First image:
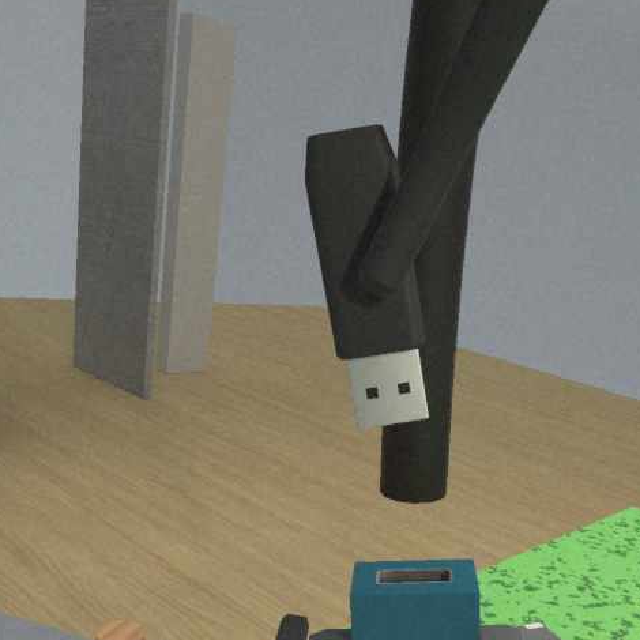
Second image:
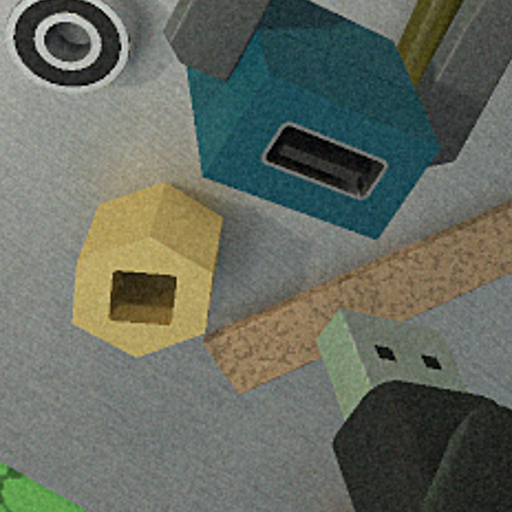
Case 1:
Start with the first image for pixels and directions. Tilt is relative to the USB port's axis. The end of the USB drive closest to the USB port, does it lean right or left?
It leans right.
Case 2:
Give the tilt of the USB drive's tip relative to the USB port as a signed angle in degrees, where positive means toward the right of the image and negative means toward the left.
+7.4°
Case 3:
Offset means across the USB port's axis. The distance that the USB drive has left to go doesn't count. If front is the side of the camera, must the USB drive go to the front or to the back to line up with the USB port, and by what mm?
To the front, 3 mm.
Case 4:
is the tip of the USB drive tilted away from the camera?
no
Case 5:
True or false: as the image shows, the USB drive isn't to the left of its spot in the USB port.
False
